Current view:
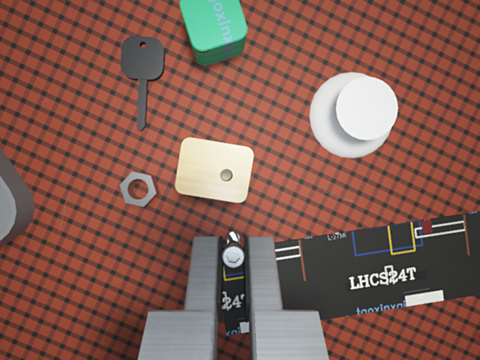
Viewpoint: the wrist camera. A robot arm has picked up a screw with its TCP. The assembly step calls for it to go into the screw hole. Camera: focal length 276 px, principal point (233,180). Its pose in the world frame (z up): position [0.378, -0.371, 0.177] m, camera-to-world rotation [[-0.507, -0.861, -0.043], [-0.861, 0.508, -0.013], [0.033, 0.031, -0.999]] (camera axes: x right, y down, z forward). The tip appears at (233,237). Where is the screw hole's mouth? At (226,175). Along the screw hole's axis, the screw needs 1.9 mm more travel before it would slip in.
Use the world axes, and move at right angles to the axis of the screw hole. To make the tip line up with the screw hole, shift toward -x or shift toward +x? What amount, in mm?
+x, 30 mm
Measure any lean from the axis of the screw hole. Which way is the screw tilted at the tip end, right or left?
Right
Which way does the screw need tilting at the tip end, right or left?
Left
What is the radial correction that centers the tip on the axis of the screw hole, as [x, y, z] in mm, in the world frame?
[30.1, -13.5, 0.0]
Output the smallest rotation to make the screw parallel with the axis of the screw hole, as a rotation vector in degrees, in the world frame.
[1, -2, 0]
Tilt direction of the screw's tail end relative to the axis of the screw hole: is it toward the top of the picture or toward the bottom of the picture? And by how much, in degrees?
up, 1°
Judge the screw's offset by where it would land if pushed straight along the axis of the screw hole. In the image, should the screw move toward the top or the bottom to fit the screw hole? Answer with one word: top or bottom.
top
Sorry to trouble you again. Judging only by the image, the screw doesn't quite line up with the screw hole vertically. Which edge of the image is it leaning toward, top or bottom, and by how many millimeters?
Bottom, 33 mm
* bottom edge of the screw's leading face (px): (233,242)
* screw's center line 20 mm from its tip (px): (233,246)
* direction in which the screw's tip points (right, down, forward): [0.00, -0.01, 1.00]
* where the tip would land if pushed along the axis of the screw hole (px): (233,236)
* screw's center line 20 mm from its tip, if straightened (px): (234,247)
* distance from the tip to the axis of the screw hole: 33 mm
